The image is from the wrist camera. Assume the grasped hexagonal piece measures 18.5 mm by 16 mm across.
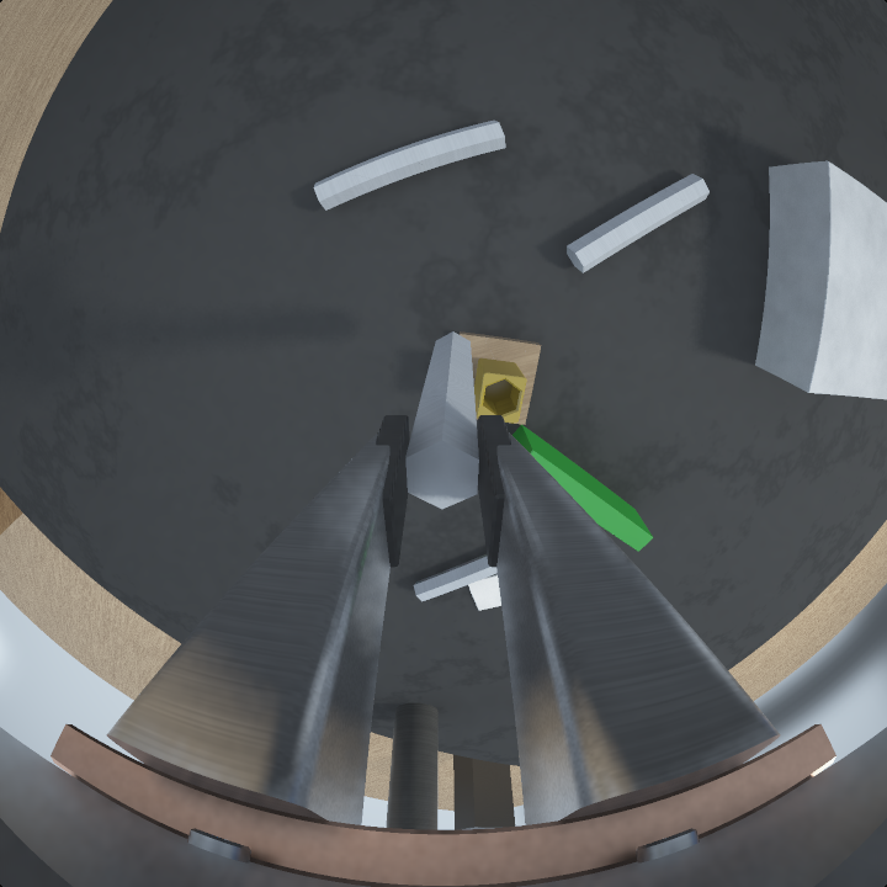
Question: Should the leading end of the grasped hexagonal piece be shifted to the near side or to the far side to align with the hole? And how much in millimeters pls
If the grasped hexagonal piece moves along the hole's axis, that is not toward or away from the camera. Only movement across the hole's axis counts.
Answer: 35 mm to the far side
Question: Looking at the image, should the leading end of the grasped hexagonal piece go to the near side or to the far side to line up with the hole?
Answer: far side
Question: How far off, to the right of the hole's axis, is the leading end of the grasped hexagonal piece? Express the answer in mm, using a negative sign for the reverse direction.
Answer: -16
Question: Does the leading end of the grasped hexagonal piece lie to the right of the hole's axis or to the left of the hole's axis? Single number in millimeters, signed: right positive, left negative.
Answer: -16
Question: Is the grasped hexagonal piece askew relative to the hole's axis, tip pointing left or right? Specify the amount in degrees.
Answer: 3° right
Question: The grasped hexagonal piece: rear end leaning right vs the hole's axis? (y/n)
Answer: no
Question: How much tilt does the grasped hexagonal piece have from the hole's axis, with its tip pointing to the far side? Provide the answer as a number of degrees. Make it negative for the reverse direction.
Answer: -1
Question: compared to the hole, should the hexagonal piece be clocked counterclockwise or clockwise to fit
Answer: clockwise
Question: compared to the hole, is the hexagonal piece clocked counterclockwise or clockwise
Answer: counterclockwise
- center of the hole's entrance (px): [501, 398]
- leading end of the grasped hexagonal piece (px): [453, 350]
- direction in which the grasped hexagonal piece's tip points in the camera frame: [0.05, -0.48, 0.87]
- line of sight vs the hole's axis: 22°
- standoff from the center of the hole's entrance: 12 mm
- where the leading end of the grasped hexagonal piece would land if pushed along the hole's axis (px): [452, 345]
